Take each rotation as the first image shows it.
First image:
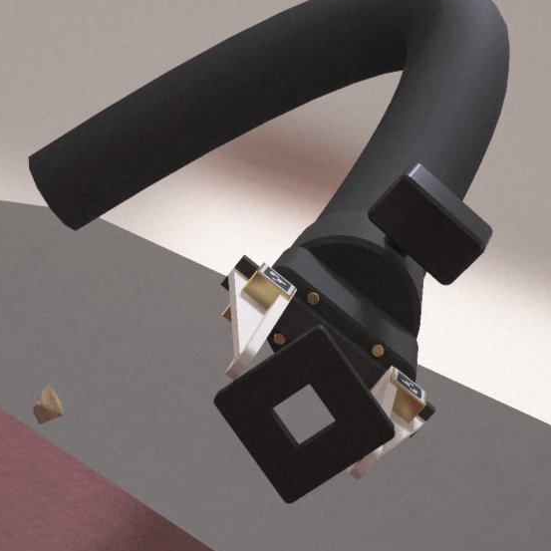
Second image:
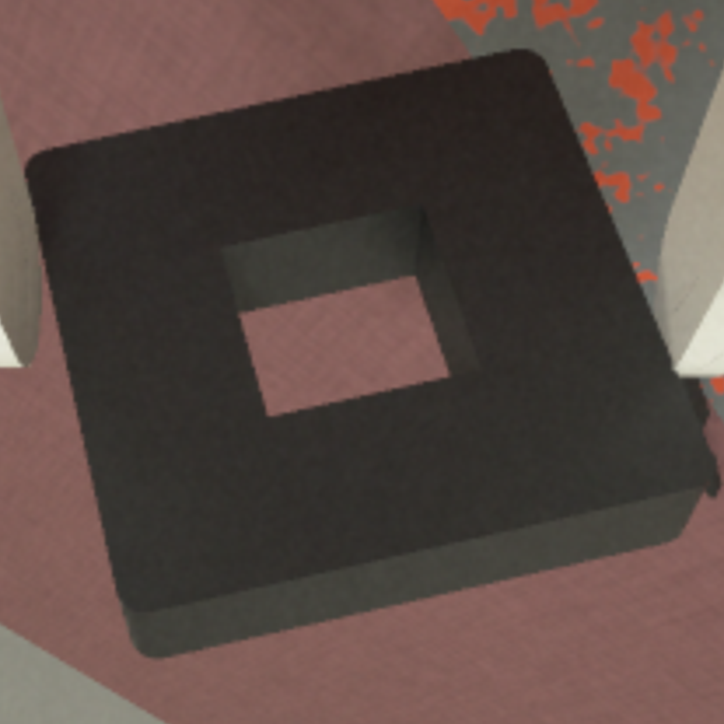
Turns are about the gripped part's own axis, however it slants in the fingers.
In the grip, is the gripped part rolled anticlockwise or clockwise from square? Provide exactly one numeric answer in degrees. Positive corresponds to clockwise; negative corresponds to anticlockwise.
16
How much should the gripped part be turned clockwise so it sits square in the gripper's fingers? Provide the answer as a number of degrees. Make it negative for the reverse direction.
-16
